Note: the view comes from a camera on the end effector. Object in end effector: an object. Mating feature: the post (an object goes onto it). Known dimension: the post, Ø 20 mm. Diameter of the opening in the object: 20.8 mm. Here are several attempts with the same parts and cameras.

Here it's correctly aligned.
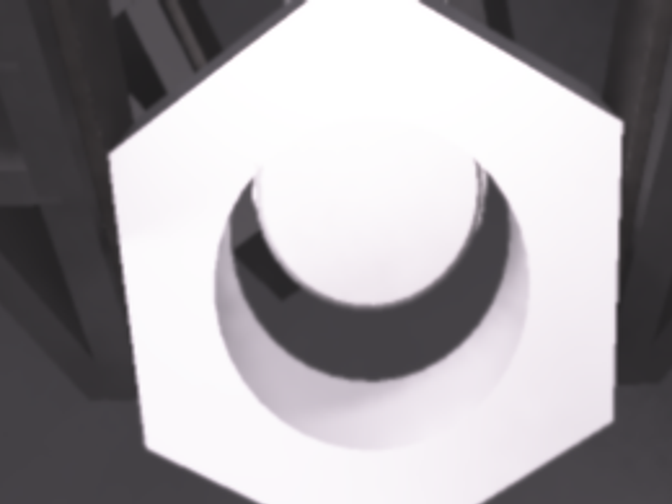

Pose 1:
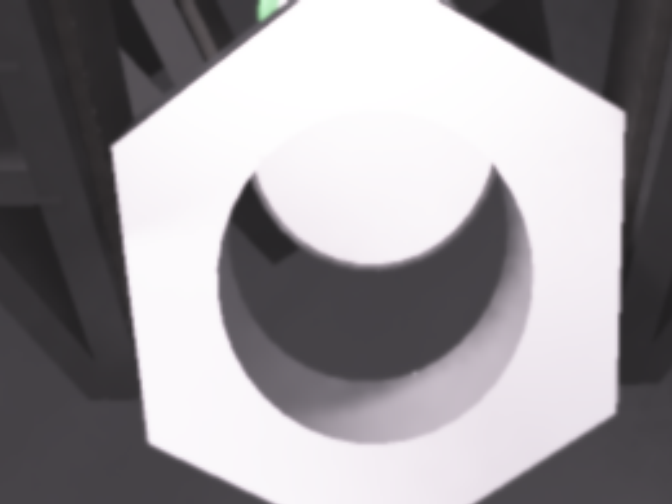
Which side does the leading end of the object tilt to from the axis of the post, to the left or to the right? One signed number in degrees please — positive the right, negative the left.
-1
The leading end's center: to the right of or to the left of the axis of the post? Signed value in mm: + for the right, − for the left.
-0.3
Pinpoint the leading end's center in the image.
(367, 238)
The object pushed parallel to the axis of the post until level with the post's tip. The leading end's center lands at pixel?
(367, 230)

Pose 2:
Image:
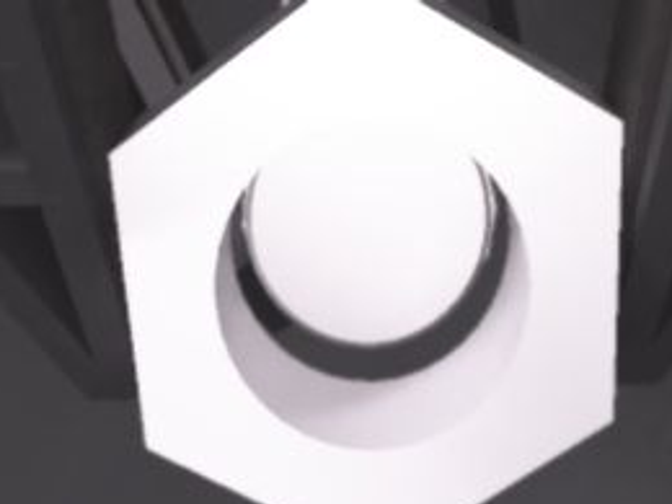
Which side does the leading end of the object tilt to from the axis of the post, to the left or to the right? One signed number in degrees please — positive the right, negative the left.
0
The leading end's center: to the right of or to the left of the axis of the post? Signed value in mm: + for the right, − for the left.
0.1
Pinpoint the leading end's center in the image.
(369, 239)
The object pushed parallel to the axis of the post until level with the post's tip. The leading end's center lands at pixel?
(369, 221)

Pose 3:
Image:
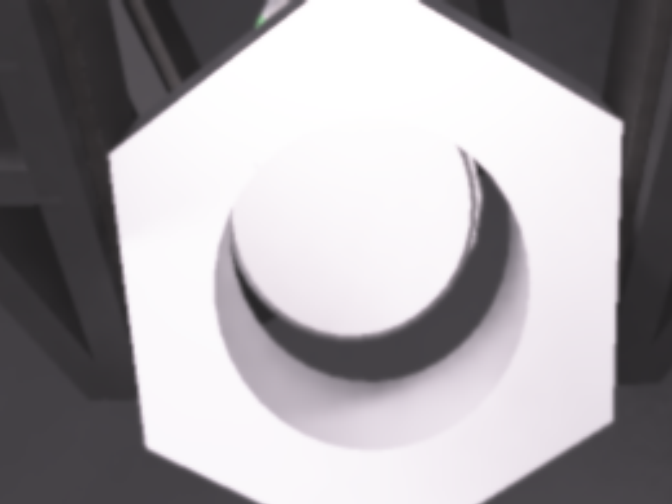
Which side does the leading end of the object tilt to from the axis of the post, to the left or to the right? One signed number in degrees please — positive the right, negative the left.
0
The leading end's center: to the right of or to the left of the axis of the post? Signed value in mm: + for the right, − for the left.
1.5
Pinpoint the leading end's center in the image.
(370, 239)
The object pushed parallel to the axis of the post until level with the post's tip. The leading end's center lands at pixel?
(369, 228)

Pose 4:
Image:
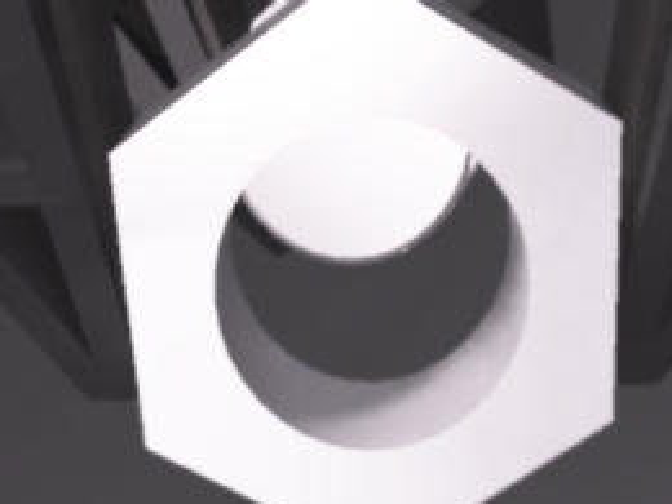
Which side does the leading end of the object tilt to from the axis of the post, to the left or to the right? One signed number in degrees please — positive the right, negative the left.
-6
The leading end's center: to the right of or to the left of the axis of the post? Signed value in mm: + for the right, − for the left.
2.3
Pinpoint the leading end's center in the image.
(370, 239)
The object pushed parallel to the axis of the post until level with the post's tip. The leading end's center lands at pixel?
(377, 225)

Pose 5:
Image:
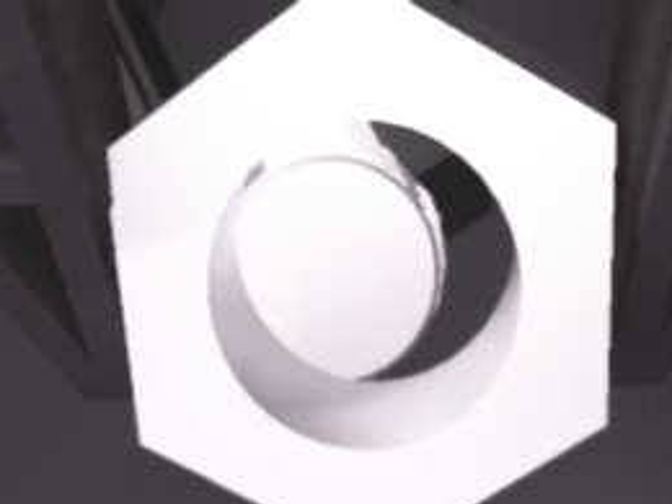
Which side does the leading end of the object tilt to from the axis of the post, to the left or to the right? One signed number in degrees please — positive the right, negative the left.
2
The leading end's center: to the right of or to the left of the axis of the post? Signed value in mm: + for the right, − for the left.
4.0
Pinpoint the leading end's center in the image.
(375, 239)
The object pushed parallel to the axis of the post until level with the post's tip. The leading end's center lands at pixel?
(377, 189)

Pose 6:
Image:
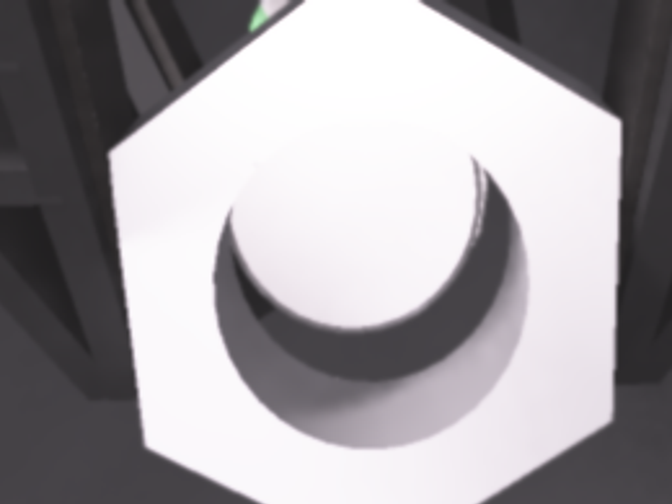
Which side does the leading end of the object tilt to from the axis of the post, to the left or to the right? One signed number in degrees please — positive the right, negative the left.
0
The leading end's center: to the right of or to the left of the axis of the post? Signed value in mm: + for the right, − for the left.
1.4
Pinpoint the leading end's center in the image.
(370, 239)
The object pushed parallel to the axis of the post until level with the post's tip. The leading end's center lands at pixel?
(370, 239)

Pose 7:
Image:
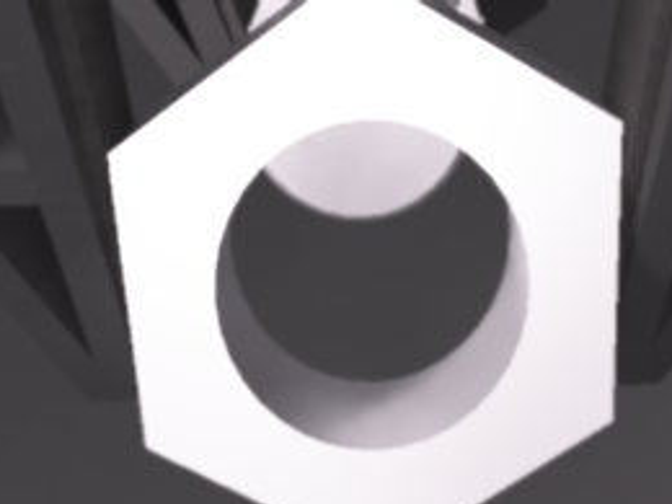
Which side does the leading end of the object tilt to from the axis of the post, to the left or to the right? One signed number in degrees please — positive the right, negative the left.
-2
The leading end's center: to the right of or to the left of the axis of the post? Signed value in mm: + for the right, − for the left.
3.3
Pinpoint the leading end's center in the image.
(370, 239)
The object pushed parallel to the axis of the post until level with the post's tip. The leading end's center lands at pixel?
(384, 161)
